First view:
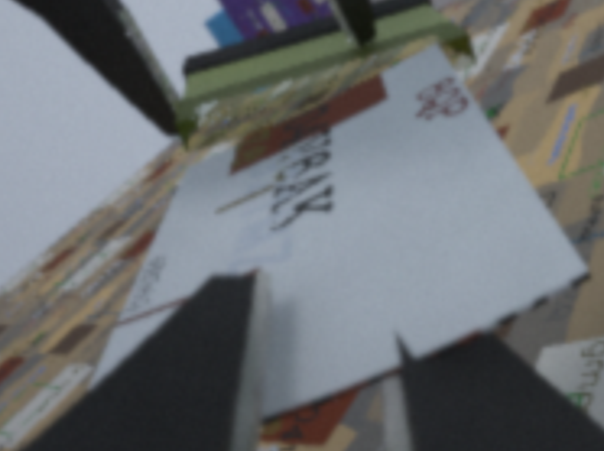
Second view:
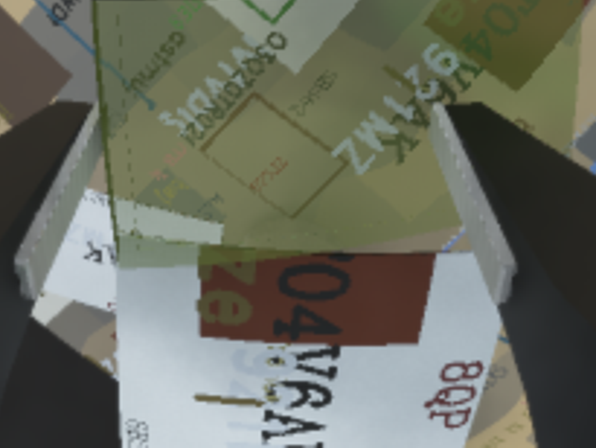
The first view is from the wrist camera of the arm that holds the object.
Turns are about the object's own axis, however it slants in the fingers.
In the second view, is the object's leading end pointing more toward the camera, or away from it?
toward
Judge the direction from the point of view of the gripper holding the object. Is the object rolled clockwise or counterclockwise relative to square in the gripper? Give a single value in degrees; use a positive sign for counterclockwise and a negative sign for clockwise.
27.0
